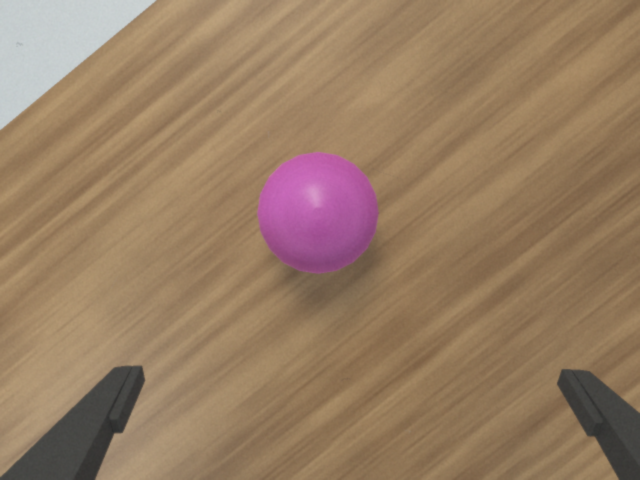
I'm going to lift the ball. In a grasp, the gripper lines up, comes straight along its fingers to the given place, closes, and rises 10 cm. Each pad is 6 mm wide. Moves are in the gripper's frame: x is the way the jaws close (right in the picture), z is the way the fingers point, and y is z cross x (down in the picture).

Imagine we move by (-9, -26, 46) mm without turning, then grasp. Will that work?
Yes
